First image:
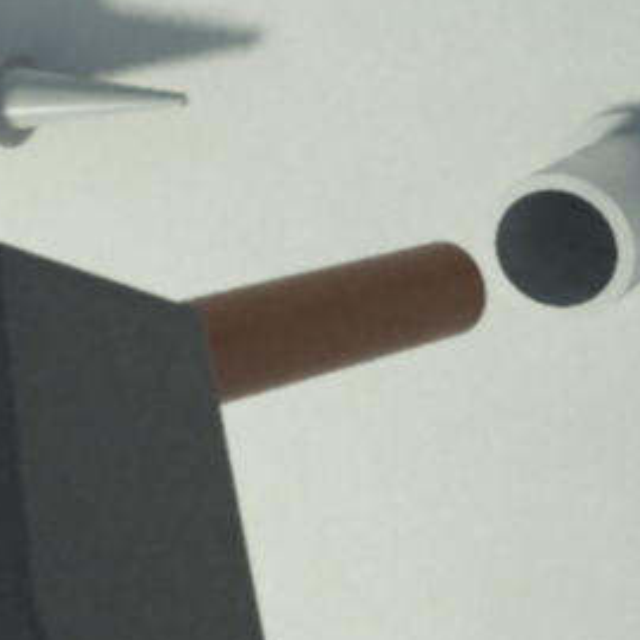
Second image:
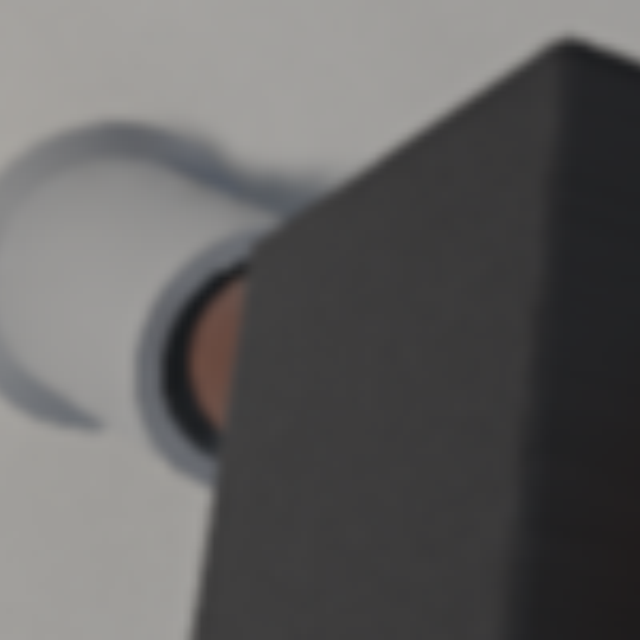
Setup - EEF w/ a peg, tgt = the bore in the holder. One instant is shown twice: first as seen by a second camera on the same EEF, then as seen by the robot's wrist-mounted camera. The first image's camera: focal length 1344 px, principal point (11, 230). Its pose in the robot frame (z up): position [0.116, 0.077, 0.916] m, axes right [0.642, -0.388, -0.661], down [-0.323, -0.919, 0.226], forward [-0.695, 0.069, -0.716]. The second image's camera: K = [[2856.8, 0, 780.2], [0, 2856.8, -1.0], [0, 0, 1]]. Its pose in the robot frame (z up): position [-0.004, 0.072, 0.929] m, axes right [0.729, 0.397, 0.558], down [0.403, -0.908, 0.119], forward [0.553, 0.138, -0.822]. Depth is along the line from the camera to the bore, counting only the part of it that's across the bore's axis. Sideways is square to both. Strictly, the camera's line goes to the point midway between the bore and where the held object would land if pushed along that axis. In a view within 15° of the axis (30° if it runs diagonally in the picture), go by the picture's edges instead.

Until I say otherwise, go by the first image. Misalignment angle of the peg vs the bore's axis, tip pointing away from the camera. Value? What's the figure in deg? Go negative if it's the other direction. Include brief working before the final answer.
Tip at (454, 286)
20 mm back along its center line: (288, 329)
If it were straight, that would be at (341, 353)
The difference has a component of 35.6 px further from the camera
At about 10.86 px/mm, that's 35.6 / 10.86 = 3.3 mm
Its tail end leans asin(3.3 / 20) = 9° that way, so its tip points nearer to the camera
So: -9
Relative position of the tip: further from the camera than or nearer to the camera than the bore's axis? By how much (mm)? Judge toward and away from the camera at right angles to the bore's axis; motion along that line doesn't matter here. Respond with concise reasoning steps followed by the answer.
The first image: tip at (454, 286), bore at (554, 248)
The second image: tip at (274, 359), bore at (262, 360)
Let g be the gap along the axis, d the offset away from the first image's camera, and s the offset downward in the first image
s ≈ -1.8 mm
In the first image it looks 8.4 mm out along the axis: 0.42 g + 0.91 d + 0.01 s = 8.4
In the second image it looks 0.4 mm out along the axis: 0.46 g - 0.84 d + 0.27 s = 0.4
Solving: g = 10.2 mm, d = 4.5 mm
So: further, 4.5 mm
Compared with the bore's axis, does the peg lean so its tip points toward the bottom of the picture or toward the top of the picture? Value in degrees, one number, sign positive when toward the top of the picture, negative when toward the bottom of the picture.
-11
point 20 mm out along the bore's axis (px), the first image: (459, 309)
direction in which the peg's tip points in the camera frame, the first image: [0.83, -0.15, 0.55]
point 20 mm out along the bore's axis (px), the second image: (447, 461)
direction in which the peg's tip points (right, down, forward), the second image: [-0.45, 0.10, 0.89]
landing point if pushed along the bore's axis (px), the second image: (187, 312)
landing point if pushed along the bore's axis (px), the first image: (502, 257)
